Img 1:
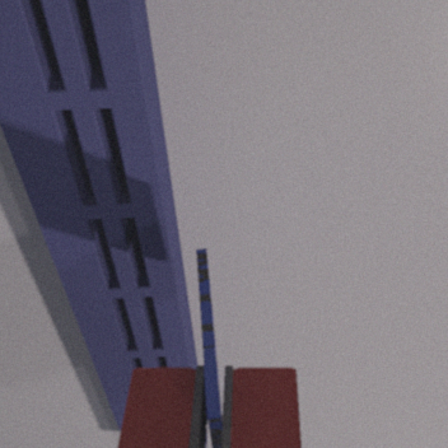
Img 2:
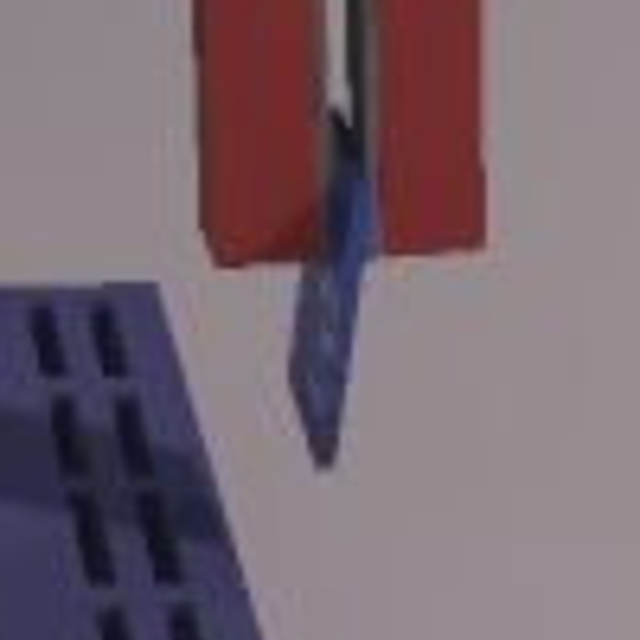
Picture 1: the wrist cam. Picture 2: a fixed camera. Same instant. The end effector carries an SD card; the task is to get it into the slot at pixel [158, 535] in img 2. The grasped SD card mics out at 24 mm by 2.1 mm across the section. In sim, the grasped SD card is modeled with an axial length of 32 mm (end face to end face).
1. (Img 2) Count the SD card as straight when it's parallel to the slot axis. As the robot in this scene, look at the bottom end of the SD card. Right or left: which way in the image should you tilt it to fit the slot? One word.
right
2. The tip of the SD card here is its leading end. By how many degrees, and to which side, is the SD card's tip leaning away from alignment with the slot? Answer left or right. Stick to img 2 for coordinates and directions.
5 degrees, left
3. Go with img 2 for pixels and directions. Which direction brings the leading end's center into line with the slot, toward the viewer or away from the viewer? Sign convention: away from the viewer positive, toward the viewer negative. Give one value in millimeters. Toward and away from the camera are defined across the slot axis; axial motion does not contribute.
-5.7
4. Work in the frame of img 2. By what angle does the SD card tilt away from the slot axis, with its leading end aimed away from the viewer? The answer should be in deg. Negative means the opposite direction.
2
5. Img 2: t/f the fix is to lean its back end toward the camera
false
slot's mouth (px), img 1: (135, 255)
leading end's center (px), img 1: (205, 282)
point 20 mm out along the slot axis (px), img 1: (124, 334)
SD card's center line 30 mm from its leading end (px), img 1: (217, 433)
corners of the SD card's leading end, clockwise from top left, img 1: (195, 248), (206, 247), (213, 312), (203, 313)
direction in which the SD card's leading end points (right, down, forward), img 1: [-0.14, -0.66, 0.74]
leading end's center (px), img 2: (309, 424)
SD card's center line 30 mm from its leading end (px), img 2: (345, 164)
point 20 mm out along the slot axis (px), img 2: (163, 361)
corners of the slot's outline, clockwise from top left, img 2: (132, 489), (159, 489), (184, 582), (156, 583)
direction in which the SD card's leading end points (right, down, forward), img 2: [-0.13, 0.88, 0.45]
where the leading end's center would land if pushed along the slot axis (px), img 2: (305, 519)
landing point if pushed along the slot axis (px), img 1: (205, 241)
